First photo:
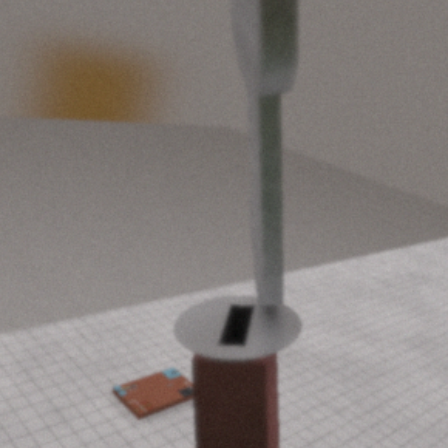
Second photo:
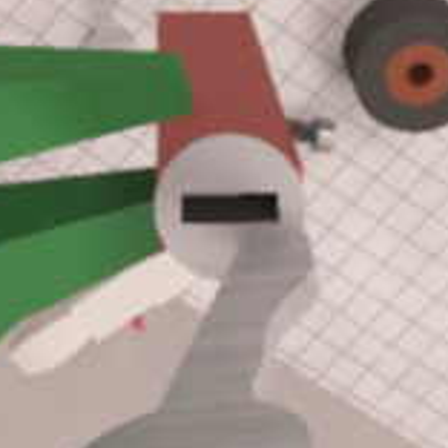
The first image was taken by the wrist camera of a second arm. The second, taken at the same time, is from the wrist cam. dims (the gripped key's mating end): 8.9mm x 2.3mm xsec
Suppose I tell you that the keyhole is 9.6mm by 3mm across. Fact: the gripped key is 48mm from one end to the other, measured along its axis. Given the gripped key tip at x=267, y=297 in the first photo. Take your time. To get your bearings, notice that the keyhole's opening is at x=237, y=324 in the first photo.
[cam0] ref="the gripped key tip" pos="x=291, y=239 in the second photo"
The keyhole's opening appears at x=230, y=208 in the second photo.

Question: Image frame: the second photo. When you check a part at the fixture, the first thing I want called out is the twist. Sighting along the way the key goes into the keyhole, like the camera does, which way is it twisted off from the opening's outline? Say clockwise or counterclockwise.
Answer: counterclockwise
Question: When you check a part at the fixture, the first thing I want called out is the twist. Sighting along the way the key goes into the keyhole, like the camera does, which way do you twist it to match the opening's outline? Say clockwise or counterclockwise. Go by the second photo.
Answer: clockwise
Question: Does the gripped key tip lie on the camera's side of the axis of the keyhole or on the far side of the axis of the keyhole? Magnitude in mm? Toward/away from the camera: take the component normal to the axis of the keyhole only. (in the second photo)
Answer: Far side, 4 mm
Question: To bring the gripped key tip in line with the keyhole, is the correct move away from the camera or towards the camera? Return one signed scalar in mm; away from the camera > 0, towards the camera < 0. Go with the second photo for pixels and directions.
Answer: -4
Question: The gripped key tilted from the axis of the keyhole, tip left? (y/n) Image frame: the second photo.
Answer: No
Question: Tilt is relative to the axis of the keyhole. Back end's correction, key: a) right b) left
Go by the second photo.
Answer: a
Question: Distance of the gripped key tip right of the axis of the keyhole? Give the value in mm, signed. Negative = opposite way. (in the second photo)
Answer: 5
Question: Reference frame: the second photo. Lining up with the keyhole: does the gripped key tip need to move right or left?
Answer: Left
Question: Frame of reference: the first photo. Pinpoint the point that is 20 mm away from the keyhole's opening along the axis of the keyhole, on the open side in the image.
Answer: x=231, y=155
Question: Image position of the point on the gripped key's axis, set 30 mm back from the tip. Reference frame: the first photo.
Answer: x=260, y=76
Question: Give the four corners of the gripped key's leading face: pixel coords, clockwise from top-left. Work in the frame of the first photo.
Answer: x=256, y=291, x=273, y=288, x=278, y=303, x=260, y=306
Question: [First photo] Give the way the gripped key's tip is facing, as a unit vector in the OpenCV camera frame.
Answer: [0.05, 0.90, 0.42]
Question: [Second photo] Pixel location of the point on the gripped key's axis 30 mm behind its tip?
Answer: x=211, y=430
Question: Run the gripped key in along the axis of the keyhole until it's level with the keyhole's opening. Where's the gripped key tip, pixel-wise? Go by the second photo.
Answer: x=291, y=236
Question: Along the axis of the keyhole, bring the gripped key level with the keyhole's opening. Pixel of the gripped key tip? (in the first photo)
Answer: x=267, y=301
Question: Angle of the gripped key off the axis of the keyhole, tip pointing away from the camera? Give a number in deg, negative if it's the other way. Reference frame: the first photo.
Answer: 18.1
